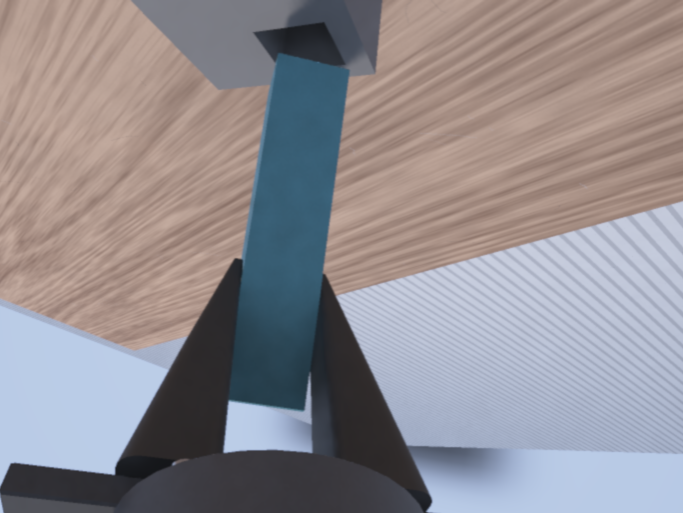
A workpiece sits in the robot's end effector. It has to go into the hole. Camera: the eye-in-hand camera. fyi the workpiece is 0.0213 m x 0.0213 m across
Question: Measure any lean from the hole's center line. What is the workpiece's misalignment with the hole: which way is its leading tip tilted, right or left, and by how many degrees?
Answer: Right, 2.0 degrees
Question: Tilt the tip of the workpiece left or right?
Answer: Left
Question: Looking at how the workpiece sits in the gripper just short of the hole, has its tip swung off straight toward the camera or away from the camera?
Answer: Its tip has swung 4.3° away from the camera.
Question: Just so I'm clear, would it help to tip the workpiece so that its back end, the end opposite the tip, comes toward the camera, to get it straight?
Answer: No
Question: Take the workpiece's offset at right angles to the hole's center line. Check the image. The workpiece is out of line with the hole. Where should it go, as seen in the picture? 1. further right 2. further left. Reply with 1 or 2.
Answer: 2
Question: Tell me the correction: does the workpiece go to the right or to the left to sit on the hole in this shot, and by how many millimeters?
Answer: To the left, 3 millimeters
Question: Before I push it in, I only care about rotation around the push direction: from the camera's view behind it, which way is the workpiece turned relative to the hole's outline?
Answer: Clockwise
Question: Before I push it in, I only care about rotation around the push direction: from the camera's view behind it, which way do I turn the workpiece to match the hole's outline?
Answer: Counterclockwise
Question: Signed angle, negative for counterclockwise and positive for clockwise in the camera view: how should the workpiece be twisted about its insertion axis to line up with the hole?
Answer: -31.1°
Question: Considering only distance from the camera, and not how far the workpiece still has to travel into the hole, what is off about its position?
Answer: It is too close to the camera
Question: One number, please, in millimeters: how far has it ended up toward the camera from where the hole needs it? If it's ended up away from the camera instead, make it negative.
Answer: +1 mm
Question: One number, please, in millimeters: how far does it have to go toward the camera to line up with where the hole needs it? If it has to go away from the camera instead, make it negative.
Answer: -1 mm
